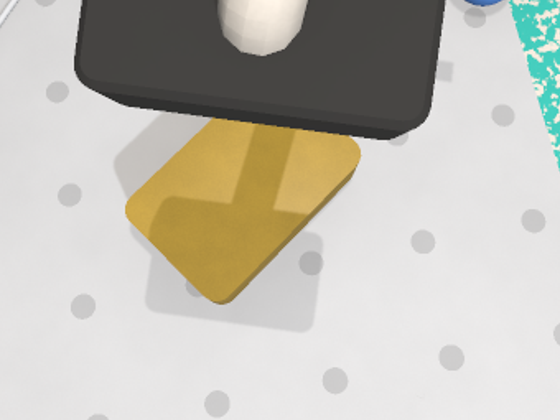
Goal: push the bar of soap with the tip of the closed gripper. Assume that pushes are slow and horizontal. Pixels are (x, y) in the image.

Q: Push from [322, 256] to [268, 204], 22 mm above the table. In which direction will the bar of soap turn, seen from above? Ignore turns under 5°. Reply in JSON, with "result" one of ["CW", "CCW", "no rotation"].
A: {"result": "no rotation"}
